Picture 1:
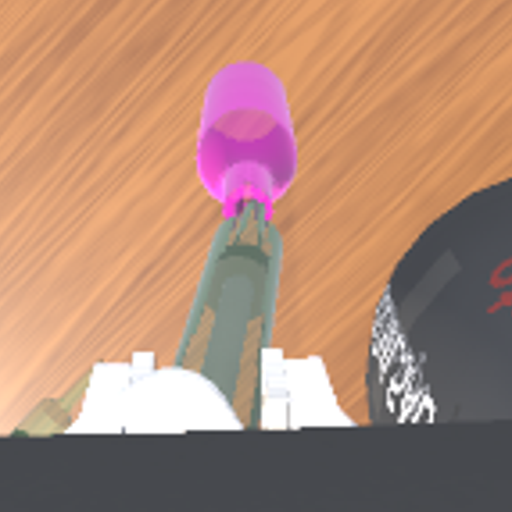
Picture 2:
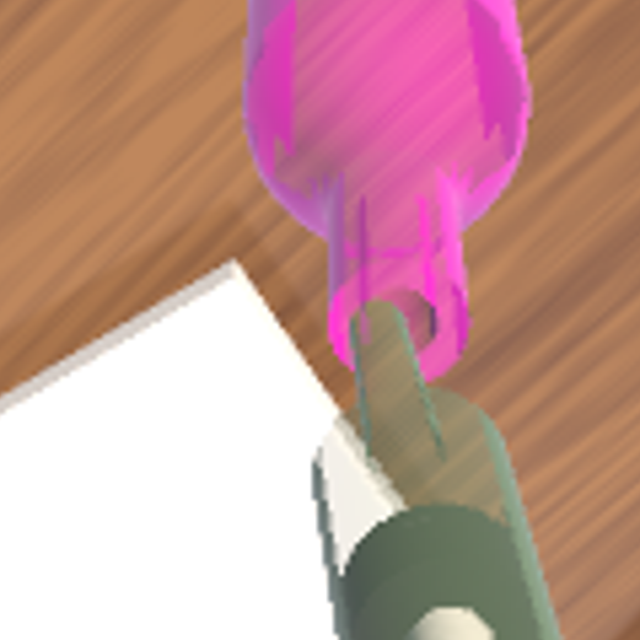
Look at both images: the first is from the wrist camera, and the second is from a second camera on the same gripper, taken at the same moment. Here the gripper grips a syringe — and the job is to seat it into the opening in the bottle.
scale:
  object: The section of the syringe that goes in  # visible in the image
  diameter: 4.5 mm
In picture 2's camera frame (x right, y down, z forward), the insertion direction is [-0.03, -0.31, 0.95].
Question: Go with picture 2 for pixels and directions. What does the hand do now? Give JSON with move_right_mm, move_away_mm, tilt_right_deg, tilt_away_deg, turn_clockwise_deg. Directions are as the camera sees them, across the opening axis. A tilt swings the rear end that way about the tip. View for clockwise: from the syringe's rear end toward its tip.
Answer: {"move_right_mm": 1.4, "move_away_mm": 0.0, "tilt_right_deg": -4, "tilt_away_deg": 0, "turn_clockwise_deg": 0}
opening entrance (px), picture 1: (247, 210)
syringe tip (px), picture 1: (255, 210)
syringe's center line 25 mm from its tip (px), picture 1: (245, 255)
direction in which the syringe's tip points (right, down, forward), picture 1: [0.14, -0.40, 0.90]
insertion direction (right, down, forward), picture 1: [0.07, -0.40, 0.91]
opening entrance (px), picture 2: (399, 323)
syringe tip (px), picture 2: (376, 326)
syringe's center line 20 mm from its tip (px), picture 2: (408, 468)
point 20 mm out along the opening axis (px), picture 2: (407, 466)
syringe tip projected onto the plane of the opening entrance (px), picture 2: (376, 324)
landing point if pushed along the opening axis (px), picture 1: (255, 209)
